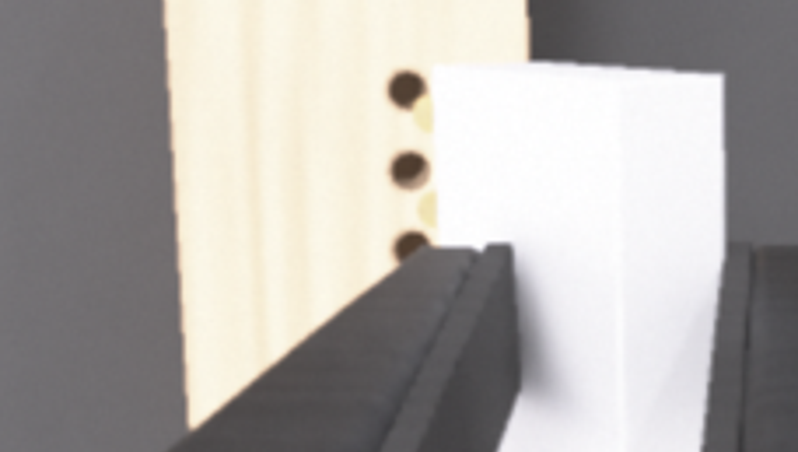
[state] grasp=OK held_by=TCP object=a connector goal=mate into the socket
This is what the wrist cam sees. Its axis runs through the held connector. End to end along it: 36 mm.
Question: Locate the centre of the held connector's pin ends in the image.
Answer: (436, 255)

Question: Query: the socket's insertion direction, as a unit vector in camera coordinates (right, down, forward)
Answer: [-0.28, -0.18, 0.94]

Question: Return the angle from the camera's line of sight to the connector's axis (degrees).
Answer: 28°

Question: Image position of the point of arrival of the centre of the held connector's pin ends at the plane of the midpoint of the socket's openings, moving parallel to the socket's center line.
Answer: (412, 212)

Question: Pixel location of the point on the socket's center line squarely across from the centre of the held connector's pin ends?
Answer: (435, 255)

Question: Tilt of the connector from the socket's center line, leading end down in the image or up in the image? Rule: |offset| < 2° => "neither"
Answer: neither

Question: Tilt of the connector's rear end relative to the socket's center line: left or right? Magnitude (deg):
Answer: right, 22°

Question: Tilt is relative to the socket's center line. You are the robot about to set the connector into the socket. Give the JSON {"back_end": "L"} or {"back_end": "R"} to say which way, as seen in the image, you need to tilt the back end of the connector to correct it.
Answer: {"back_end": "L"}
